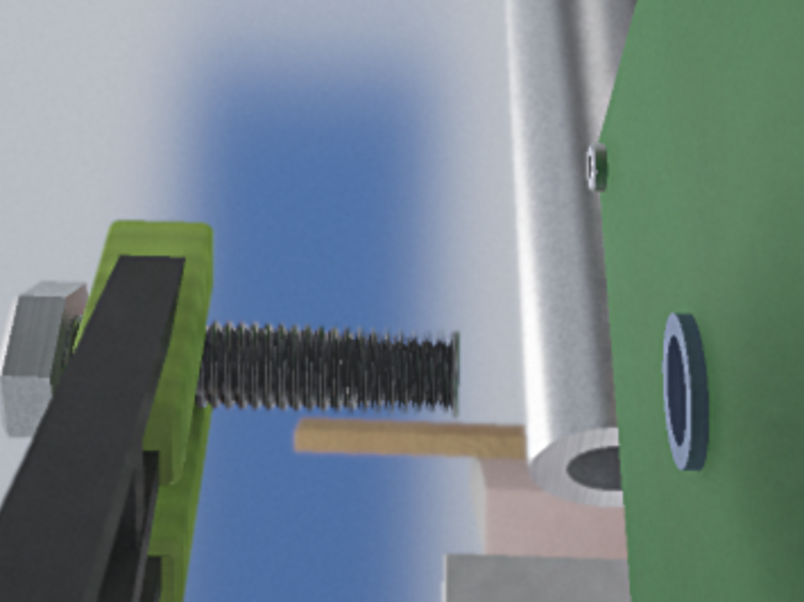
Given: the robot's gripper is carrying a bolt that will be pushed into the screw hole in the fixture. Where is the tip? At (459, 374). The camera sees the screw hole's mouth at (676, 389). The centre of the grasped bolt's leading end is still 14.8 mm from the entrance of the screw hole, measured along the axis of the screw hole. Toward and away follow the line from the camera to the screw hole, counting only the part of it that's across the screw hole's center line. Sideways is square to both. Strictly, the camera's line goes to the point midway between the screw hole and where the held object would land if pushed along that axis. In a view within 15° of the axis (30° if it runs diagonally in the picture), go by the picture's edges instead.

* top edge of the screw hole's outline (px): (673, 334)
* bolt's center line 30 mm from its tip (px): (43, 356)
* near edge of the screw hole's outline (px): (686, 390)
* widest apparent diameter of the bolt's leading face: 89 px
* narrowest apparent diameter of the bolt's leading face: 1 px
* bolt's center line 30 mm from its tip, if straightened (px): (38, 360)
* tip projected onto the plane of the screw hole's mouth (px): (668, 381)
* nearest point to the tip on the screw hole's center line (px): (460, 382)
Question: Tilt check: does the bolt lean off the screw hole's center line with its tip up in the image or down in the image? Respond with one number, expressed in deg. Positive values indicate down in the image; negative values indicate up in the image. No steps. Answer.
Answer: 0.4
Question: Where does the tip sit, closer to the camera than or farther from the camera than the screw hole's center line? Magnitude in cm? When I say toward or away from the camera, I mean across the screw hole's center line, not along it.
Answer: farther, 0.26 cm
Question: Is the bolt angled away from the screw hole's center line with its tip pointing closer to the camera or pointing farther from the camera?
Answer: closer
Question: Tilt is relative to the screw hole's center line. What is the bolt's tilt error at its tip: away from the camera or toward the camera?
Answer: The tip is off by 2.5° toward the camera.
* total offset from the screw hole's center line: 0.27 cm
